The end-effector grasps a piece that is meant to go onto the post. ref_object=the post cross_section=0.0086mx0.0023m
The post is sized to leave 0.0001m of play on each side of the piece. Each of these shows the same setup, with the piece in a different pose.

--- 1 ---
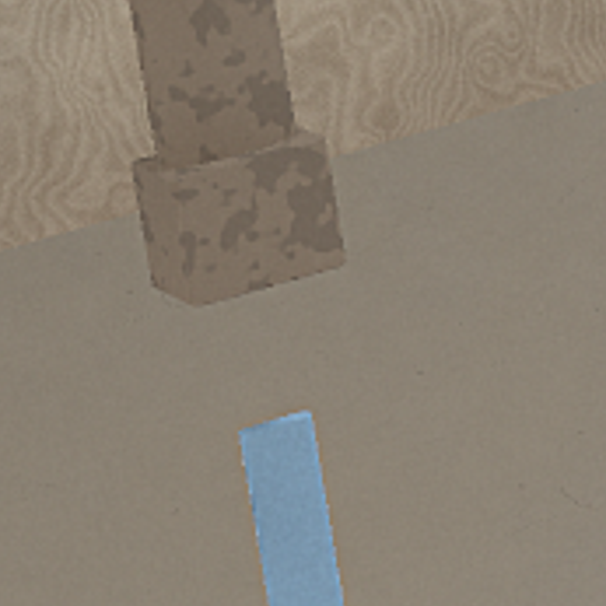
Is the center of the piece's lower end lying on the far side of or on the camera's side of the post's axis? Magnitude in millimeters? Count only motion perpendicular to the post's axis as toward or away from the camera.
0.0 mm

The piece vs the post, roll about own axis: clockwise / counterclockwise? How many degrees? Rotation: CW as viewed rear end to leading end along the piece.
0°
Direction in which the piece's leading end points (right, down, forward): [0.17, 0.95, 0.27]
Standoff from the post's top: 17.0 mm

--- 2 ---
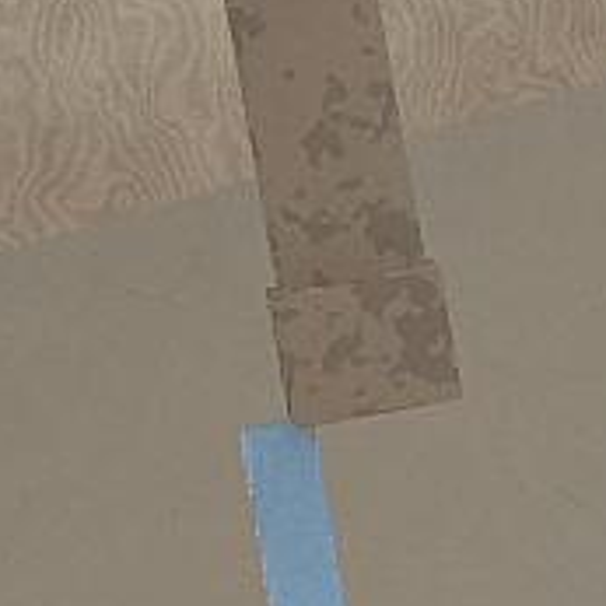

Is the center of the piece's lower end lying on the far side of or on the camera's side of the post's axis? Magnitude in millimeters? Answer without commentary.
Camera's side, 4.4 mm

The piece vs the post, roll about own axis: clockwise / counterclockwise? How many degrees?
Clockwise, 19°
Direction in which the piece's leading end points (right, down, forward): [0.18, 0.98, 0.09]
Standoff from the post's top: 1.2 mm

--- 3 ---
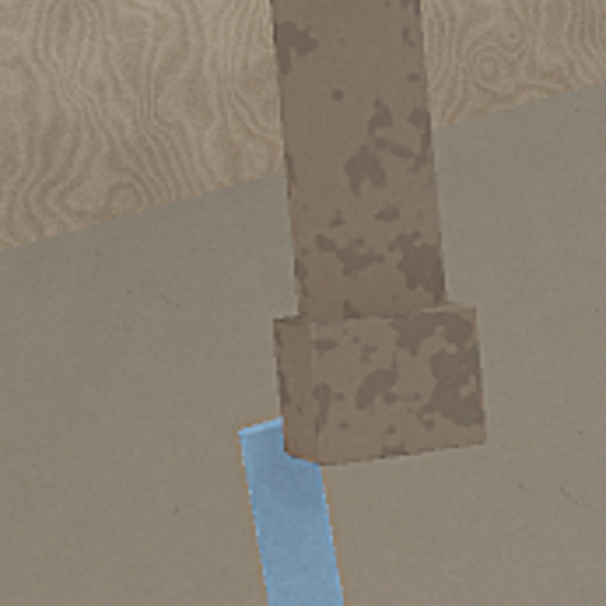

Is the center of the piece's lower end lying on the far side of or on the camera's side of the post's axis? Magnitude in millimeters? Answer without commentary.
Camera's side, 25.9 mm

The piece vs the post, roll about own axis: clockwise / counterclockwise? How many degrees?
Clockwise, 3°
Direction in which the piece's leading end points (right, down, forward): [0.09, 0.99, 0.10]
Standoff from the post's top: 3.4 mm

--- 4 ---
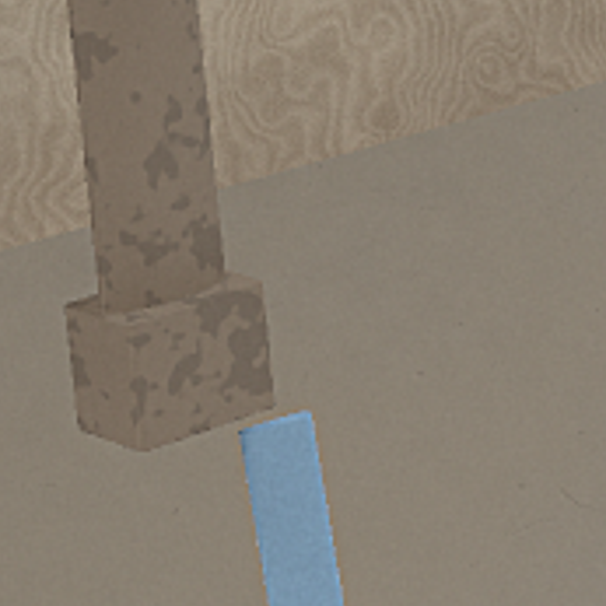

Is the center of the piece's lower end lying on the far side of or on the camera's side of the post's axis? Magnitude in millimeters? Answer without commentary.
Camera's side, 3.8 mm

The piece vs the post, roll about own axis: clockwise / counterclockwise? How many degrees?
Counterclockwise, 14°
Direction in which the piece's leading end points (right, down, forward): [0.10, 0.95, 0.29]
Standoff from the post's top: 3.6 mm

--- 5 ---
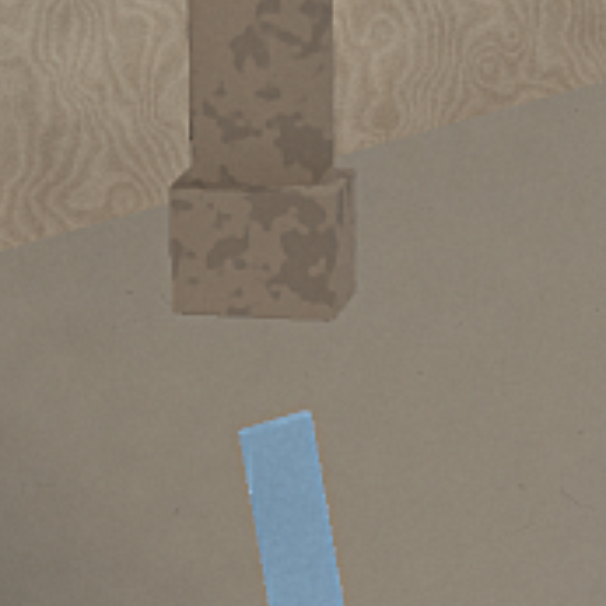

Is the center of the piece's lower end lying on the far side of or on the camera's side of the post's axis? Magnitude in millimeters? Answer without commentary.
Far side, 11.2 mm

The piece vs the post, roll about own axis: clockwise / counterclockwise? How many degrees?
Clockwise, 37°
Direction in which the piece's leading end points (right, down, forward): [0.02, 0.97, 0.25]
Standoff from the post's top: 10.3 mm

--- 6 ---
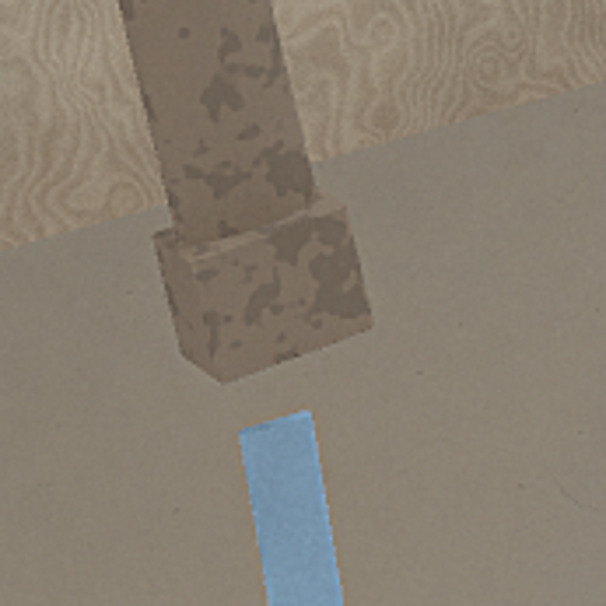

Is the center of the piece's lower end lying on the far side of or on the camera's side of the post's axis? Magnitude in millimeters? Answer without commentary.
Camera's side, 6.0 mm

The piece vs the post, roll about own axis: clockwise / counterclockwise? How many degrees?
Clockwise, 2°
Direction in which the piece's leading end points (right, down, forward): [0.23, 0.91, 0.34]
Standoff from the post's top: 10.9 mm
